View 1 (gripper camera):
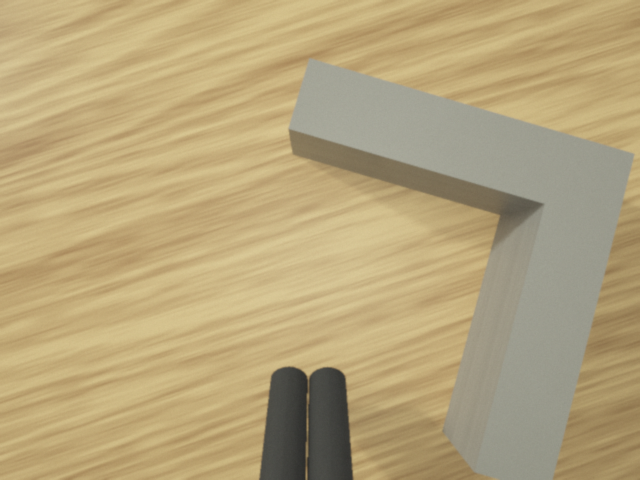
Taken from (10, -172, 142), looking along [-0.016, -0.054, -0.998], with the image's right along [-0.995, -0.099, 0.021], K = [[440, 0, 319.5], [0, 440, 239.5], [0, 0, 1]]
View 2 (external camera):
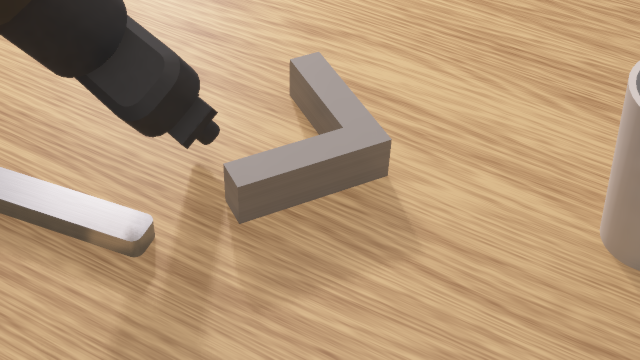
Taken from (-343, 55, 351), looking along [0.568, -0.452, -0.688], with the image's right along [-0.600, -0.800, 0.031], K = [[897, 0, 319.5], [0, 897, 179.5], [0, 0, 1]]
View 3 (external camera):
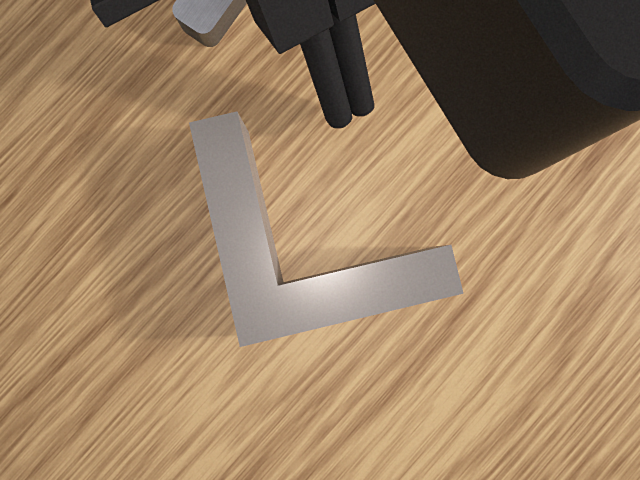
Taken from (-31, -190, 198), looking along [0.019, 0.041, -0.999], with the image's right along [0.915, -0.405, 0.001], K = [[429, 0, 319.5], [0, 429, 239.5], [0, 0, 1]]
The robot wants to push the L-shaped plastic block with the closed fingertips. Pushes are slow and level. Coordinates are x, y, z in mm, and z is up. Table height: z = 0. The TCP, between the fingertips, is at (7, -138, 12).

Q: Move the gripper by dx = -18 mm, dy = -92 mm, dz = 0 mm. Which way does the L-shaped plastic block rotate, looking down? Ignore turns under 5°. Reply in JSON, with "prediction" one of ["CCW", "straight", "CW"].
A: {"prediction": "CW"}

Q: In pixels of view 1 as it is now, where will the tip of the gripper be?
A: (396, 76)

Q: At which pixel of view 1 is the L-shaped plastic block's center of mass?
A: (479, 234)

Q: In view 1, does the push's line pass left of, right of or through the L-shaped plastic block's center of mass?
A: Left of it

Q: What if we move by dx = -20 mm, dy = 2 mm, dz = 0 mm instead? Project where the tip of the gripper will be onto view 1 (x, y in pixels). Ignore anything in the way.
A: (376, 390)
